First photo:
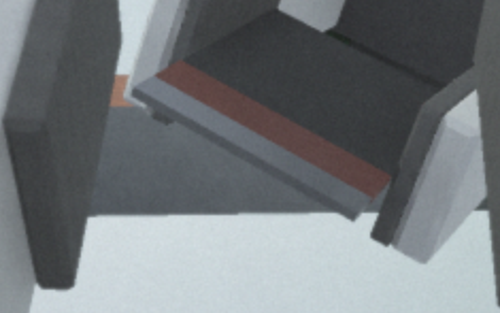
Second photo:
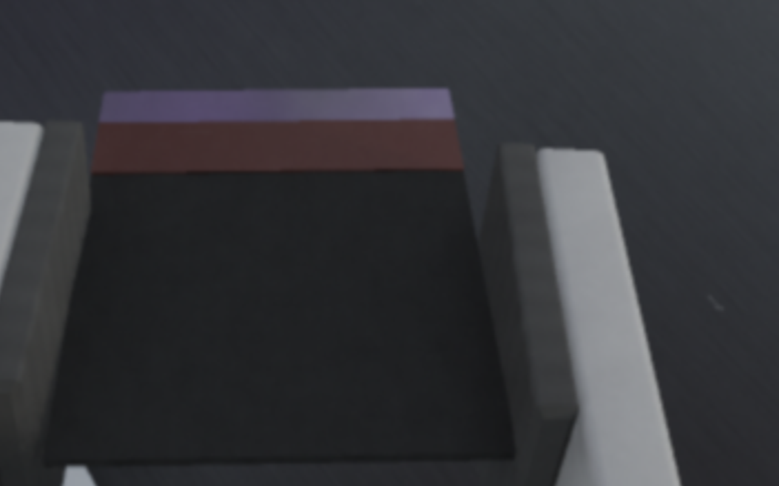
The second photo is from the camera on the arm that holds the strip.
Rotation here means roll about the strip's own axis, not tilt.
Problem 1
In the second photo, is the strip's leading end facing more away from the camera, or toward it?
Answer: away
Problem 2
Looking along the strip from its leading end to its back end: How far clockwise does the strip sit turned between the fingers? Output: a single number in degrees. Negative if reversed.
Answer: +2
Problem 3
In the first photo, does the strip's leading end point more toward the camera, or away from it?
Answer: toward
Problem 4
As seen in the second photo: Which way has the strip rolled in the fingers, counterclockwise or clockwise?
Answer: counterclockwise
